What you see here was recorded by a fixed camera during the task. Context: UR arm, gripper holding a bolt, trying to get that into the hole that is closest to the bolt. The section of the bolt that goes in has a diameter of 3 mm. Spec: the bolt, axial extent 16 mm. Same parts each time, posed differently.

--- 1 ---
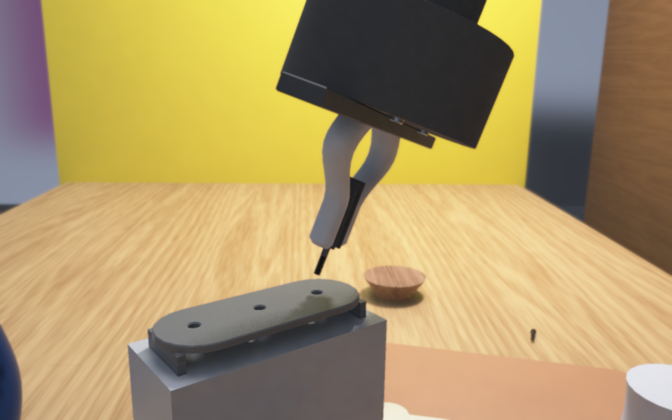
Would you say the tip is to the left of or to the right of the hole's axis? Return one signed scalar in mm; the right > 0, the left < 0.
0.0
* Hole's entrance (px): (316, 292)
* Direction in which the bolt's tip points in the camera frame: [-0.35, 0.92, 0.15]

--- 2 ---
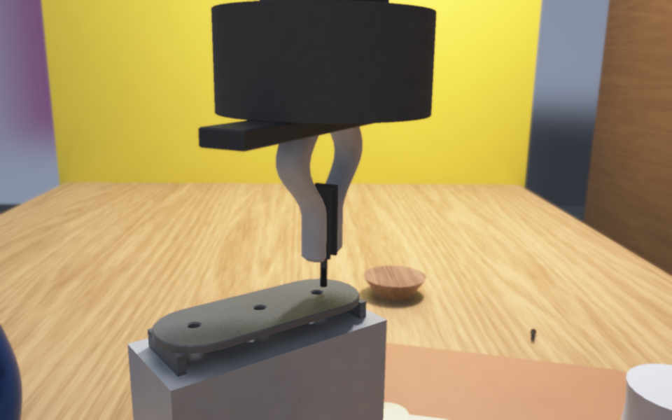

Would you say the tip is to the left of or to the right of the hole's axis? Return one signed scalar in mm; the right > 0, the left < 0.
2.7
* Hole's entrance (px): (316, 292)
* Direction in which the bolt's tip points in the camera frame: [-0.01, 0.97, 0.24]
